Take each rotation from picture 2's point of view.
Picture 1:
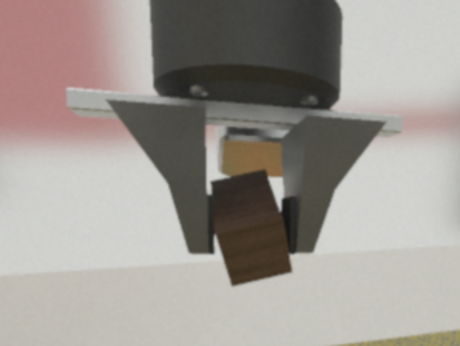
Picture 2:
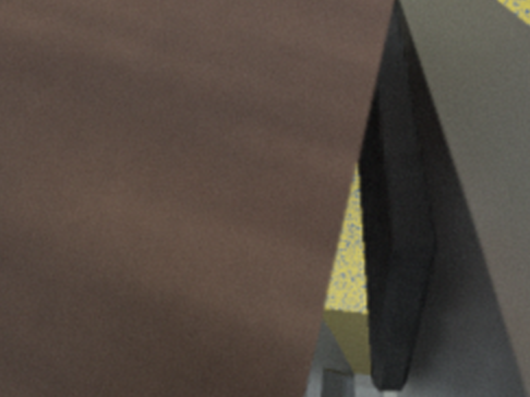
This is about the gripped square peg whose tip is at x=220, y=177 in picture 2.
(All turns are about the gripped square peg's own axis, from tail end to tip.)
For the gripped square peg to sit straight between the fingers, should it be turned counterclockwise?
yes
